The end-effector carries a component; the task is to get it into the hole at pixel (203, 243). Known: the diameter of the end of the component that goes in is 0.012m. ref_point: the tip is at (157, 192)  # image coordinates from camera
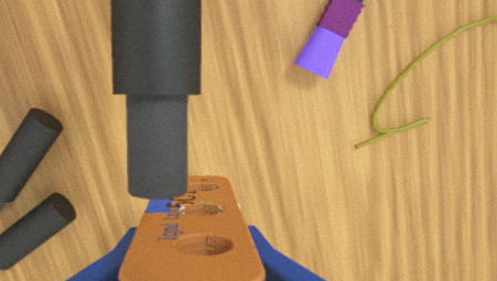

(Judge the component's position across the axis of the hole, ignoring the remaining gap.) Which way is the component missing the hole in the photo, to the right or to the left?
It's missing it to the left.
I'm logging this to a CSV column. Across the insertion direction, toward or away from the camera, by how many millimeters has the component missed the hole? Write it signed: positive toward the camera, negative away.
2
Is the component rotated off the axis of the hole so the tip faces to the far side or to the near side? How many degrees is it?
0°
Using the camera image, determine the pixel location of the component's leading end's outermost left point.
(129, 192)
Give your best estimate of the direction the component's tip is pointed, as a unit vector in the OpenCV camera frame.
[-0.01, 0.99, 0.14]
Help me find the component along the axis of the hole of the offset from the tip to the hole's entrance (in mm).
12
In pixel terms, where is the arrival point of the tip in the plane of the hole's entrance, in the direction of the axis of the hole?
(159, 247)
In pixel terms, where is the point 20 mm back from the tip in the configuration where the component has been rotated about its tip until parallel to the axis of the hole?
(155, 91)
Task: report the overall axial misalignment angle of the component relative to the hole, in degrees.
1
